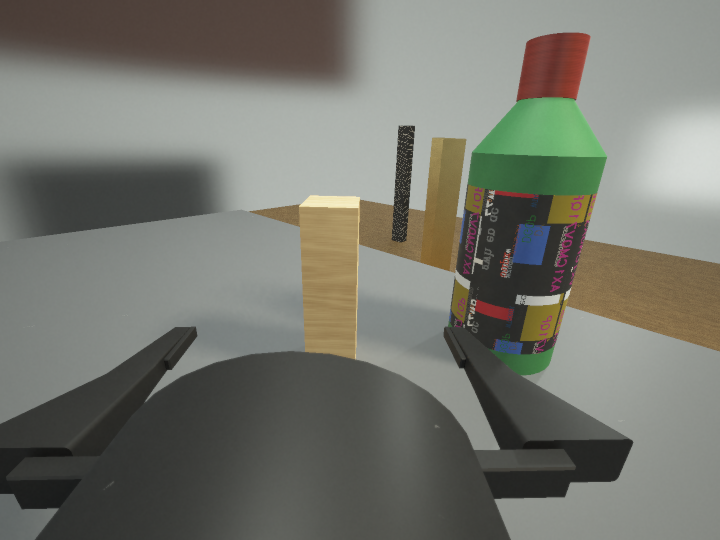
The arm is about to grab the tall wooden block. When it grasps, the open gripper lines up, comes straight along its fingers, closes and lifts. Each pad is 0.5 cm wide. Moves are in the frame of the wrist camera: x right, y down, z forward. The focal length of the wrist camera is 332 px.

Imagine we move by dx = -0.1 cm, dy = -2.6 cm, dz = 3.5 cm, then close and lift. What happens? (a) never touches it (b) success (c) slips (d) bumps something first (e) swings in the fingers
b

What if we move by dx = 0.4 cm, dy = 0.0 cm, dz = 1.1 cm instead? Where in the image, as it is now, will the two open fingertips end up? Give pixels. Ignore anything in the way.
(217, 326) and (446, 326)
